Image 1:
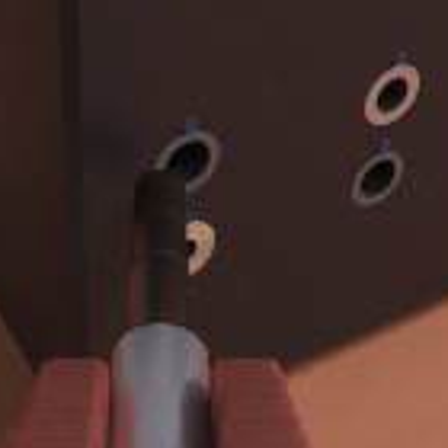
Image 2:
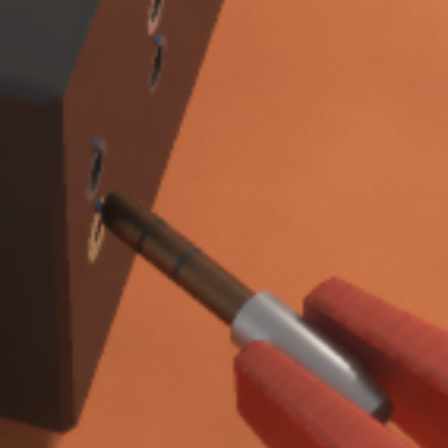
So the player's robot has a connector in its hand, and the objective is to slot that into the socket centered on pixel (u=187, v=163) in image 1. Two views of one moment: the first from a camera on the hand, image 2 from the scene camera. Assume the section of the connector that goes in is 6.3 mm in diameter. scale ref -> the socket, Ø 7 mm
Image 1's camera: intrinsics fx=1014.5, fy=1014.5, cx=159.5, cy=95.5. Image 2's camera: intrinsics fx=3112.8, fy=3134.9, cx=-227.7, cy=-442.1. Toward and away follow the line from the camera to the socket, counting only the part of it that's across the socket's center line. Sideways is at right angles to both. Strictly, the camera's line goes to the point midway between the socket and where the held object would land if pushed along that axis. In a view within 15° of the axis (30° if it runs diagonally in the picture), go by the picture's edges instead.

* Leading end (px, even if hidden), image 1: (159, 186)
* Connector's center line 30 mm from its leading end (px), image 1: (159, 360)
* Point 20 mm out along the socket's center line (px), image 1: (275, 255)
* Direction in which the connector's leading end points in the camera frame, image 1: [0.00, -0.49, 0.87]
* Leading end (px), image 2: (110, 204)
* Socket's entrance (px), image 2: (96, 170)
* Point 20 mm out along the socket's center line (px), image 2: (222, 201)
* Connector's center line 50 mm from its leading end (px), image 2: (354, 400)
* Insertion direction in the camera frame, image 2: [-0.93, -0.18, 0.32]
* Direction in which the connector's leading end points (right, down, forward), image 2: [-0.63, -0.42, 0.66]
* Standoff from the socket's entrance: 0.0042 m
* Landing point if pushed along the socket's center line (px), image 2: (83, 197)
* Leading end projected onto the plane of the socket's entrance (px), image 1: (143, 168)

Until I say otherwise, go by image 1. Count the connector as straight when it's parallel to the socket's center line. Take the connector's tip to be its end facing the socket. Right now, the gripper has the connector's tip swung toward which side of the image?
Right

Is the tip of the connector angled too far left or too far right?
Too far right

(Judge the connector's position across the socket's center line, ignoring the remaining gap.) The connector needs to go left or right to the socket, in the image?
Right

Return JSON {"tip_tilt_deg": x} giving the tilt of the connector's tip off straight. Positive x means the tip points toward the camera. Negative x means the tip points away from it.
{"tip_tilt_deg": -21.1}

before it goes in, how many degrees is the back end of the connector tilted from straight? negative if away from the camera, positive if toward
+21.1°

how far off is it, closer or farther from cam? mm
closer, 4.9 mm

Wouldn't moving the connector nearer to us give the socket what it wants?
No
